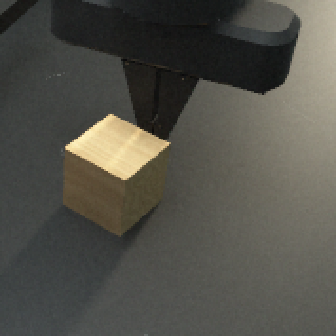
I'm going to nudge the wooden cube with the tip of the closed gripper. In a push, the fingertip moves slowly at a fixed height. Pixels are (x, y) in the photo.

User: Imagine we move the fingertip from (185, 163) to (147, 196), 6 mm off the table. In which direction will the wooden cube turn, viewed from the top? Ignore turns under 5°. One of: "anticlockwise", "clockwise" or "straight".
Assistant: clockwise
